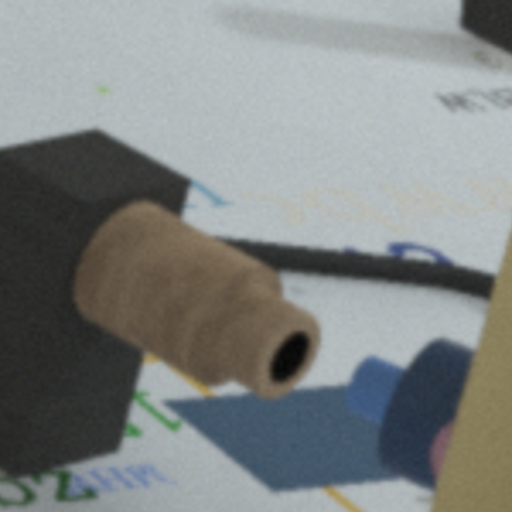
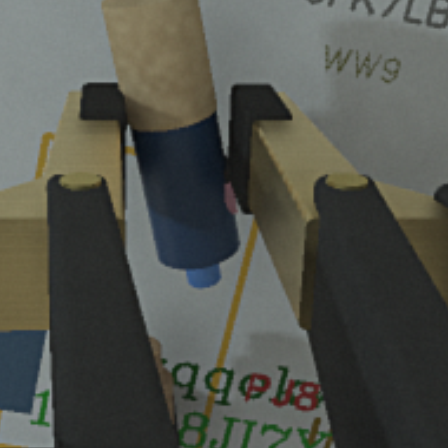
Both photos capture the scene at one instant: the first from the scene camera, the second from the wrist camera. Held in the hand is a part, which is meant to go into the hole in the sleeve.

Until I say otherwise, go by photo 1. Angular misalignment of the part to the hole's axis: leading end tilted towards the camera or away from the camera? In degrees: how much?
8° towards
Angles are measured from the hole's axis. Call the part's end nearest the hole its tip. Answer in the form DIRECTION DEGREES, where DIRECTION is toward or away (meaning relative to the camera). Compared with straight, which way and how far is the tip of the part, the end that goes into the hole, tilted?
toward 8
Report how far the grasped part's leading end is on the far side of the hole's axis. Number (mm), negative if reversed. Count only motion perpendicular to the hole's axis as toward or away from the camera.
-14.7
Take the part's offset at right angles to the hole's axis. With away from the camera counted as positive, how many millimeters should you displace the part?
14.7 mm
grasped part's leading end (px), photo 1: (360, 382)
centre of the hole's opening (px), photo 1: (289, 357)
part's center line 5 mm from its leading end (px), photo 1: (405, 401)
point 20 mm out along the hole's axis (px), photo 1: (441, 443)
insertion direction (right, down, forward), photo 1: [-0.58, -0.43, 0.69]
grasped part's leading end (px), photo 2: (204, 280)
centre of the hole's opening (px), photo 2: (134, 345)
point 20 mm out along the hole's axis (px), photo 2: (132, 248)
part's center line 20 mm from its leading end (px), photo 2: (184, 177)
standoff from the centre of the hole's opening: 17.1 mm
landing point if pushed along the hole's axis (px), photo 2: (204, 365)
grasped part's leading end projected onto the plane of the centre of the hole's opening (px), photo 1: (230, 308)
